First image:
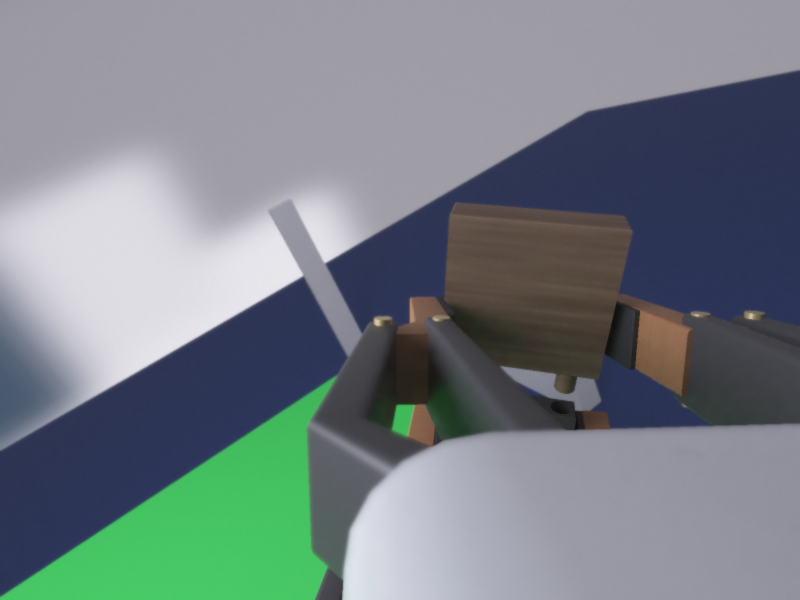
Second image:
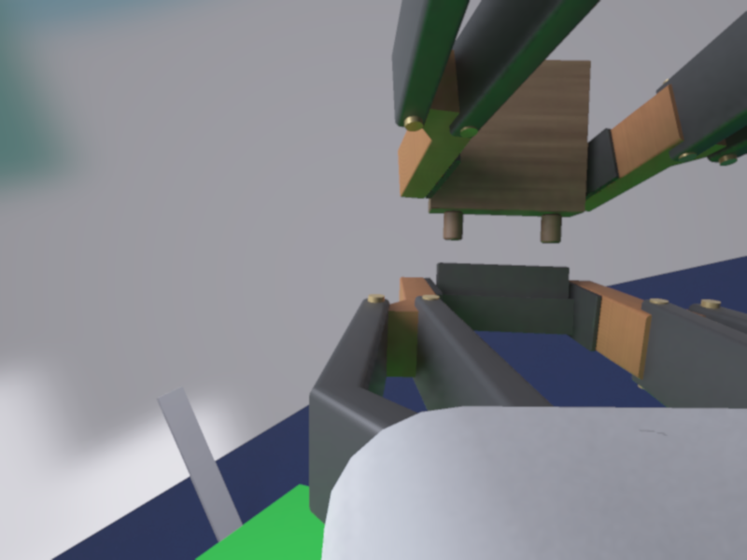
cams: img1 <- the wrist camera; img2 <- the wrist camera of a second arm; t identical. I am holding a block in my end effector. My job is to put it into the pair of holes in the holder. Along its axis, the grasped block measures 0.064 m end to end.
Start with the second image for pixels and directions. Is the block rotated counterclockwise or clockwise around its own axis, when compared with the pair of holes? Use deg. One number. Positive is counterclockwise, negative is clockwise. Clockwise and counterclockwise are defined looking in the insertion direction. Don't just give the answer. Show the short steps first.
Across its leading end, its midline runs from [443, 239] to [560, 243]
Matched to the pair of holes, that would run from [443, 239] to [560, 243]
So it's rolled about 0°
So: 0

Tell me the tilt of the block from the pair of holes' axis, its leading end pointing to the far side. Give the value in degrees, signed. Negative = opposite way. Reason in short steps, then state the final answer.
Leading end at [501, 241]
50 mm back along its center line: [506, 105]
If it were straight, that would be at [506, 105]
The difference has a component of 0.1 px to the far side
At about 0.96 px/mm, that's 0.1 / 0.96 = 0.1 mm
Its back end leans asin(0.1 / 50) = 0° that way
So: 0

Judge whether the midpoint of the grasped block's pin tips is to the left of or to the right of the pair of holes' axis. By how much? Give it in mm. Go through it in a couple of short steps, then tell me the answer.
Leading end at [501, 241], pair of holes at [500, 264]
Gap along the axis ≈ 8.5 mm
Pushed straight in, it lands at [500, 264]
Its miss has a component of 0.3 px left
Scale that way ≈ 2.81 px/mm
Offset = 0.3 / 2.81 = 0.1 mm
So: left, 0.1 mm

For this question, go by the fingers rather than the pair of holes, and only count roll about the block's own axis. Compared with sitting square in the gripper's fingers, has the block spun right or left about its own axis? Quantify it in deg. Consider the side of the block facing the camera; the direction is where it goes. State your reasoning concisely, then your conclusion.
Across its leading end, its midline runs from [443, 239] to [560, 243]
Square in the fingers, that would run from [447, 238] to [552, 244]
So it's rolled about 17° left
So: left, 17°
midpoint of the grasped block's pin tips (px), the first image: [514, 381]
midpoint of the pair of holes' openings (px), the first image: [511, 400]
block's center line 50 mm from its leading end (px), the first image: [532, 255]
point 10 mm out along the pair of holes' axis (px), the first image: [515, 378]
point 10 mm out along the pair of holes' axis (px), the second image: [501, 237]
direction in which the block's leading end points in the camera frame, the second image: [-0.04, 1.00, 0.01]
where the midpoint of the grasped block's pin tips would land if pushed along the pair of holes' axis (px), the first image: [511, 400]

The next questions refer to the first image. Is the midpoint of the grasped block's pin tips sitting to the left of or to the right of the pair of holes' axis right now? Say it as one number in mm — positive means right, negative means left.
-0.1
